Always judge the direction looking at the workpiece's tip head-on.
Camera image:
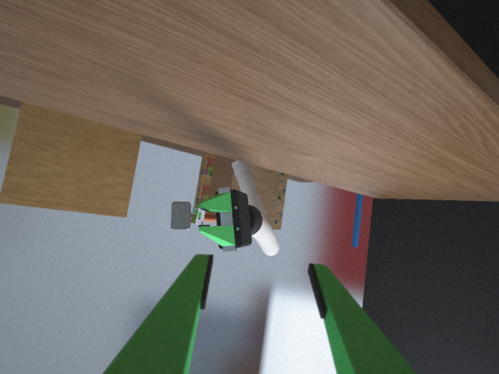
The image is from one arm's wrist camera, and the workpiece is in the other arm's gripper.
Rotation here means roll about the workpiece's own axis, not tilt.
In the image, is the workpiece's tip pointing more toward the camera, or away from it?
Toward
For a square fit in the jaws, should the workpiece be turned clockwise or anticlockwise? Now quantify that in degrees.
14° anticlockwise
